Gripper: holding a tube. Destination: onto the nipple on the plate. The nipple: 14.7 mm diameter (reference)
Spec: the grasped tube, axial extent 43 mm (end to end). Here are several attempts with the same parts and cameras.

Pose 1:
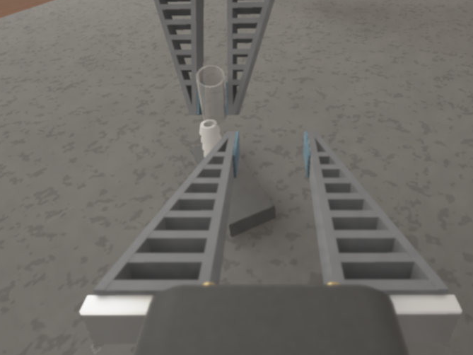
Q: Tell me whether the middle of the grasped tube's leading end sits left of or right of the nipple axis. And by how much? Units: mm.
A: right, 6 mm
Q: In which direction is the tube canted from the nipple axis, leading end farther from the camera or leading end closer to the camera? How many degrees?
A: farther, 25 degrees
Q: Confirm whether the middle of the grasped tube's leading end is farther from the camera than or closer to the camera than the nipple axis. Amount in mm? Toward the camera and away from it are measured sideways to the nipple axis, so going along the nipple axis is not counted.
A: 0 mm
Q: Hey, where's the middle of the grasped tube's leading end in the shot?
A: (215, 114)
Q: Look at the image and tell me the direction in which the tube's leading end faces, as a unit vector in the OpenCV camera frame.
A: [-0.07, 0.55, 0.83]

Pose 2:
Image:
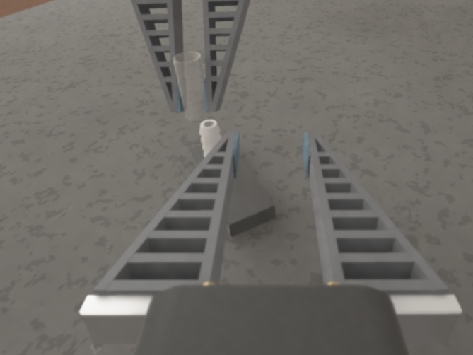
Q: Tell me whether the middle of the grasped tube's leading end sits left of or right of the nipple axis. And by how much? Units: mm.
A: left, 6 mm
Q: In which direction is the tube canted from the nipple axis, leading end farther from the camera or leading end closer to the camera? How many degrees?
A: 0 degrees
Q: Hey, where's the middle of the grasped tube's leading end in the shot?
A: (198, 114)
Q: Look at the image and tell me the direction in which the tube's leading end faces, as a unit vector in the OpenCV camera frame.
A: [0.05, 0.85, 0.53]

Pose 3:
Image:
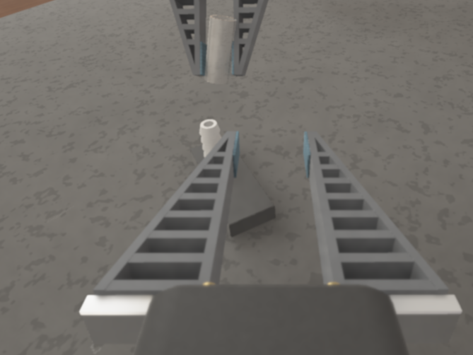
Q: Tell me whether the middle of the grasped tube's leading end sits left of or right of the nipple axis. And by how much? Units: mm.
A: right, 11 mm
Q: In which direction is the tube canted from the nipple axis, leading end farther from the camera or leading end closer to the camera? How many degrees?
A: closer, 7 degrees
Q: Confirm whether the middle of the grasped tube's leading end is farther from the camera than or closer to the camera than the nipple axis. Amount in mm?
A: farther, 10 mm
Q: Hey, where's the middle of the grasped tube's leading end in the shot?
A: (217, 80)
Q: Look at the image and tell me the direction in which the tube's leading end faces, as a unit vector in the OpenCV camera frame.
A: [-0.15, 0.91, 0.37]

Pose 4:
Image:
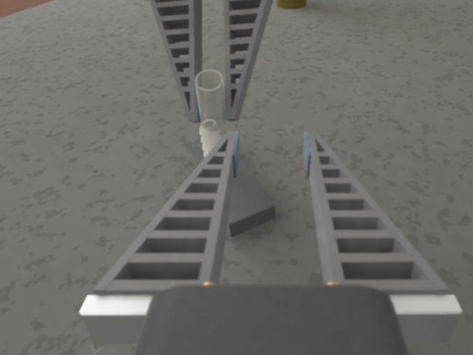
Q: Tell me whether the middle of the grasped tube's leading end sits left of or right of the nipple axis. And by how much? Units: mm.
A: right, 4 mm
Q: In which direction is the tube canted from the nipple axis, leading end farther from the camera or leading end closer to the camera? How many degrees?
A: farther, 22 degrees
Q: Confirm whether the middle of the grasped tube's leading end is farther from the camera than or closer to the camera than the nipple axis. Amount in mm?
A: closer, 3 mm
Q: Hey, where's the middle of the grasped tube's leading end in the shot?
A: (213, 121)
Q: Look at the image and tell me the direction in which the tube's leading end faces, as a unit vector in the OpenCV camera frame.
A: [-0.07, 0.61, 0.79]

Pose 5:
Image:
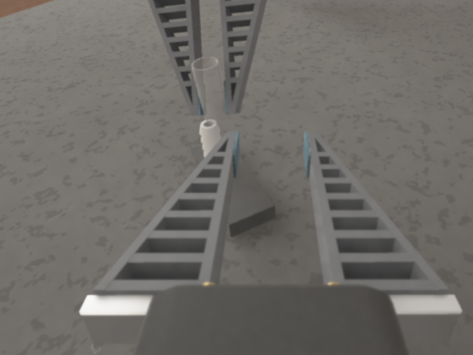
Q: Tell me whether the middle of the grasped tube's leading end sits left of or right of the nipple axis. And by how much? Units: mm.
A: right, 7 mm
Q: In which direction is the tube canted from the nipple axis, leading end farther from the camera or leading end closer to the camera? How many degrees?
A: farther, 4 degrees
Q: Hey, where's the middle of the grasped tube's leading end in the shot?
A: (217, 116)
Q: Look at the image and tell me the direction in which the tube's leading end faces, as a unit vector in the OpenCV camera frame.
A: [0.09, 0.80, 0.60]

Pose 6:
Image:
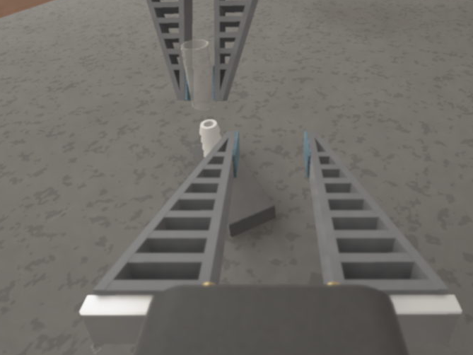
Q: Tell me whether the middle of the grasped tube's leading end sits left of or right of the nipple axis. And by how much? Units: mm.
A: 0 mm
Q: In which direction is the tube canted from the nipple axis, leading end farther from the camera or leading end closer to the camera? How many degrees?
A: 0 degrees
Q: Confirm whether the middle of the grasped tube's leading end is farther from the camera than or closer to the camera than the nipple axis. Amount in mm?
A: 0 mm
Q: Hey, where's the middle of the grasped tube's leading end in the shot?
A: (205, 103)
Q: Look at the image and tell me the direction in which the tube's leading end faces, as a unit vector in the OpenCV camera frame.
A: [0.05, 0.85, 0.53]

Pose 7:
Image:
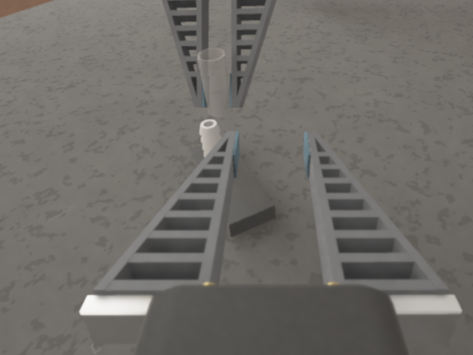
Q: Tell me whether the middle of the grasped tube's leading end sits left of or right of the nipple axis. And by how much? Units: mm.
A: right, 10 mm
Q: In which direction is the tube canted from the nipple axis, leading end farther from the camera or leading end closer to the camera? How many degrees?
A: farther, 5 degrees
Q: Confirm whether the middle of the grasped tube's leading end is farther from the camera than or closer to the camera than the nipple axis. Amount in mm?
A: closer, 2 mm
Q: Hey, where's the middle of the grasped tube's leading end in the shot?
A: (221, 109)
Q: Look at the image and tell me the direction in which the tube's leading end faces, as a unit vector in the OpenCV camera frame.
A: [0.05, 0.80, 0.60]

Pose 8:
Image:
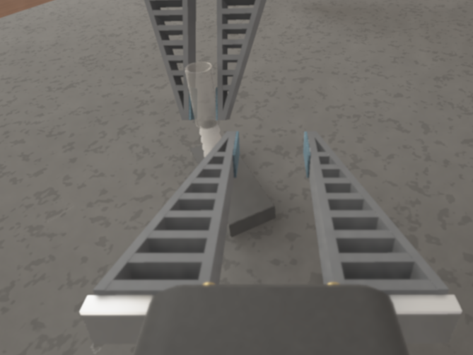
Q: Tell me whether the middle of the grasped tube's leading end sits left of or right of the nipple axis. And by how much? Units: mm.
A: 0 mm
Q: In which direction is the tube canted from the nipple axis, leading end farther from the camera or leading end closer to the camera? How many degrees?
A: 0 degrees
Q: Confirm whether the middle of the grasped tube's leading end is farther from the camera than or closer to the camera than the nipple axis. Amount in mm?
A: 0 mm
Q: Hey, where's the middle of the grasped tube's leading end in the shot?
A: (208, 122)
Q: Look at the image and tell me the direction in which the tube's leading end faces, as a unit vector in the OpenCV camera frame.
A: [0.05, 0.85, 0.53]
